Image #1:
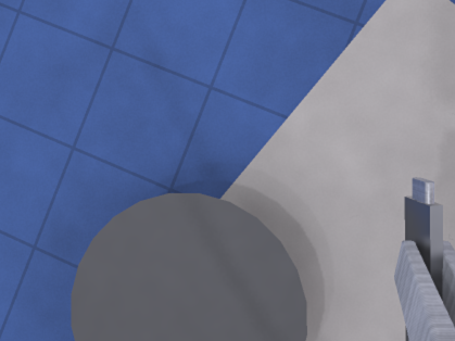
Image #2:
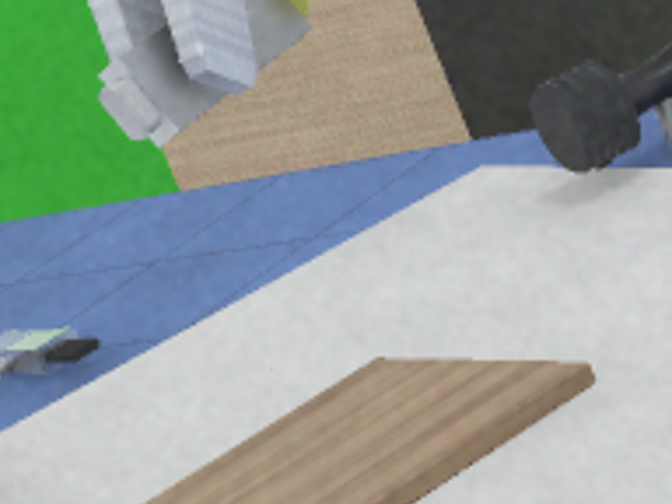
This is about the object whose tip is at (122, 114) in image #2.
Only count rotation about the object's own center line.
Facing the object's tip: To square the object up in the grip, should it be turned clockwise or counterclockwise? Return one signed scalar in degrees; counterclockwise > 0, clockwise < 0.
-13
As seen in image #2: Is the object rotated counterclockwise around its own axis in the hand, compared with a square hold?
yes
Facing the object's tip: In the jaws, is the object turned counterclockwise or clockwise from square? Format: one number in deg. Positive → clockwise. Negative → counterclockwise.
-13
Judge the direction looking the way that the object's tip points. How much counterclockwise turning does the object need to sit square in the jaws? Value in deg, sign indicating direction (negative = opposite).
13
